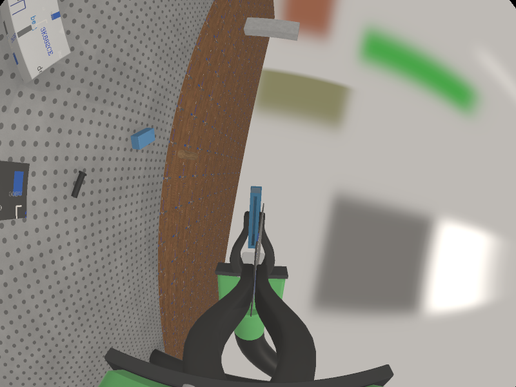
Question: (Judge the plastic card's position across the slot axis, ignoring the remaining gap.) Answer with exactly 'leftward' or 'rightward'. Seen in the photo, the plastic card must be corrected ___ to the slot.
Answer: leftward
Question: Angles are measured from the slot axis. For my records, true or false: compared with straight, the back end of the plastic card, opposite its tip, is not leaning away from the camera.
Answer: False
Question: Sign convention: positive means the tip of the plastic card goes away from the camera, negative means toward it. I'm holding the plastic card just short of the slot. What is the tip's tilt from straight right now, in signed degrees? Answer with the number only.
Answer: -2
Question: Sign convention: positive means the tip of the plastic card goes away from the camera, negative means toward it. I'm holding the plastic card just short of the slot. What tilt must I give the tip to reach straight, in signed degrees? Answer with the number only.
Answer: 2
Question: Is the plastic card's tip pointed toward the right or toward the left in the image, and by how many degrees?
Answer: Toward the right, 3°
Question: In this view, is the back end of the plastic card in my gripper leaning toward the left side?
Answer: Yes
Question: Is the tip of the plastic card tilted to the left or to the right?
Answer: The tip is tilted to the right.
